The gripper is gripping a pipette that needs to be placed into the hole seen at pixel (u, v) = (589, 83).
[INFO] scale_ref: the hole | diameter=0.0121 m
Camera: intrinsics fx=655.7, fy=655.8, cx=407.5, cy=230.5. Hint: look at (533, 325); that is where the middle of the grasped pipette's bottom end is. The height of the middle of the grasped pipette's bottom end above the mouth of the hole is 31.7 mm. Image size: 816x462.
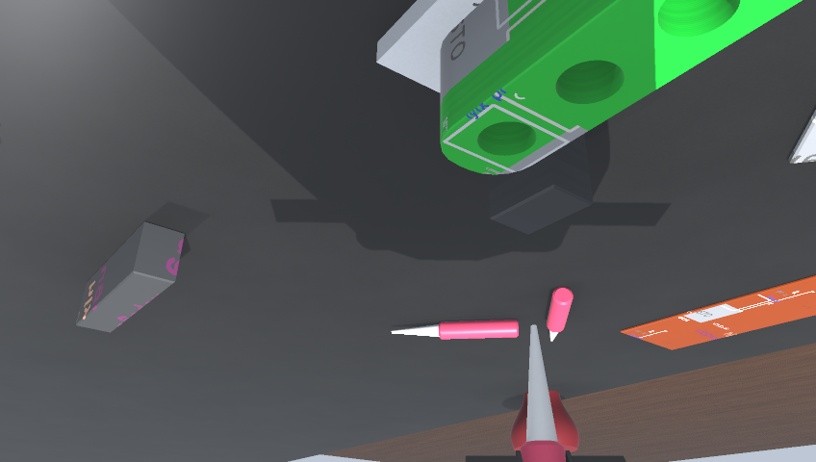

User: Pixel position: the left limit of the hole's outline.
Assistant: (555, 87)
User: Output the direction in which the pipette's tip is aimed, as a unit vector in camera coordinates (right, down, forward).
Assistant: [0.02, -0.89, 0.46]
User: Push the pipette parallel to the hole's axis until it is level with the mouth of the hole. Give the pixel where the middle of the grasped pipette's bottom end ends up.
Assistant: (524, 198)
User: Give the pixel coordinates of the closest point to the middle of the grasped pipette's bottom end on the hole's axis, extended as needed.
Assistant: (610, 240)
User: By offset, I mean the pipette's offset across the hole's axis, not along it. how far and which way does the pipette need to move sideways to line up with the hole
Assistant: 15 mm right
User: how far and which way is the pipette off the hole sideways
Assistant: 15 mm left
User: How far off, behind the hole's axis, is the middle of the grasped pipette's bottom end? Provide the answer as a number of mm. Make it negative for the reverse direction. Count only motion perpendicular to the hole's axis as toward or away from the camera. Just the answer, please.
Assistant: +39
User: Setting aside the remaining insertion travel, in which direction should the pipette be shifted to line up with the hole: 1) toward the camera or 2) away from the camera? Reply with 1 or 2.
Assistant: 1
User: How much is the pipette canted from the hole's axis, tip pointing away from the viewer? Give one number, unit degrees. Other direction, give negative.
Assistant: 0.0
